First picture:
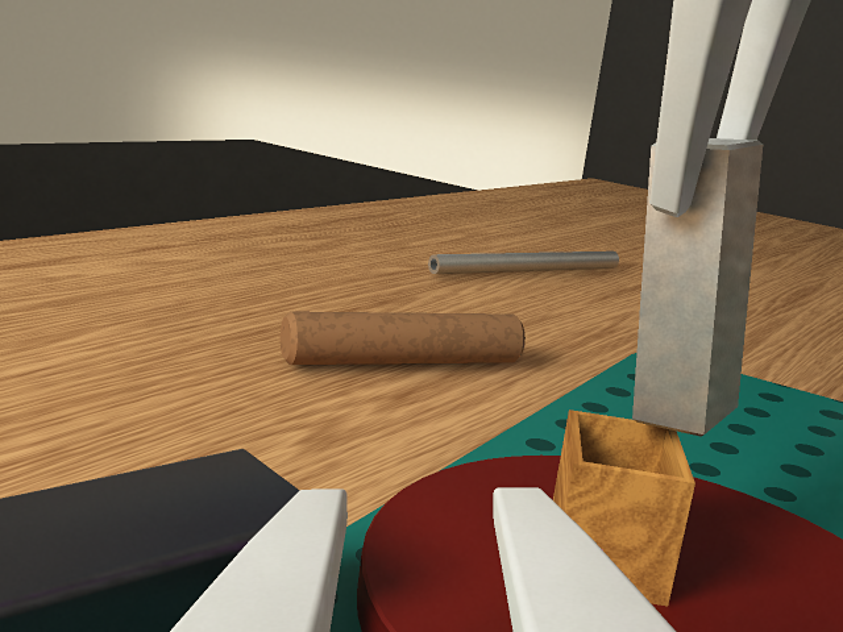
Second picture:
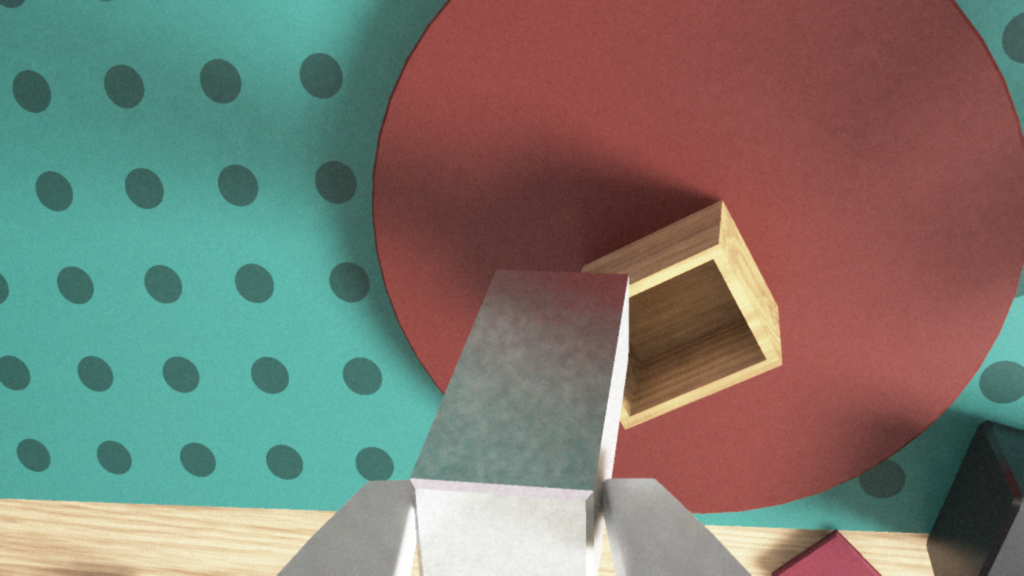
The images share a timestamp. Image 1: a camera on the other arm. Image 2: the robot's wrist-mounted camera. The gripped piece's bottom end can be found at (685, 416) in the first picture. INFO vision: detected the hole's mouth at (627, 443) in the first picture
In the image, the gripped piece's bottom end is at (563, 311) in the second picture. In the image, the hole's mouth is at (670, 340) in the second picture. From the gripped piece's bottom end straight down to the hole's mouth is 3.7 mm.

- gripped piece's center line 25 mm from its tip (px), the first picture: (694, 315)
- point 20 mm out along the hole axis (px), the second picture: (662, 385)
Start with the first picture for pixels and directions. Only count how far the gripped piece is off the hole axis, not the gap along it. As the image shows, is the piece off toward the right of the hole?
Yes
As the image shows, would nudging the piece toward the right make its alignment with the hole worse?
Yes
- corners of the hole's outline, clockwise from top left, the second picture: (575, 321), (713, 258), (766, 359), (629, 416)
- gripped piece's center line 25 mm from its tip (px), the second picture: (544, 382)
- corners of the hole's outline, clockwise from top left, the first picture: (577, 414), (667, 428), (684, 477), (582, 461)
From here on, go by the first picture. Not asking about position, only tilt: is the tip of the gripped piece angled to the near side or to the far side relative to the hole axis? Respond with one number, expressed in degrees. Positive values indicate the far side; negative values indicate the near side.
0
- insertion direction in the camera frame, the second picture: [0.20, -0.34, 0.92]
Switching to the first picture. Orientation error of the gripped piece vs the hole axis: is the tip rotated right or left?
right
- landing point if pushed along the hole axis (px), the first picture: (682, 430)
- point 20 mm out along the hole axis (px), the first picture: (643, 361)
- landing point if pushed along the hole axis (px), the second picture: (566, 304)
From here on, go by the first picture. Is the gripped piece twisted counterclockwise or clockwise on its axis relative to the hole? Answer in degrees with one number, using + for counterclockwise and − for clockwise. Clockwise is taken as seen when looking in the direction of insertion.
-29
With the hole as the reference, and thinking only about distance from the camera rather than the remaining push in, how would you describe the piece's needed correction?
Closer to the camera
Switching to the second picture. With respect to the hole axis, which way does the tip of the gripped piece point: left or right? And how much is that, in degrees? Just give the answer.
left, 3 degrees
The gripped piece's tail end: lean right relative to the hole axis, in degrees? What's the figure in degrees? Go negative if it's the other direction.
3
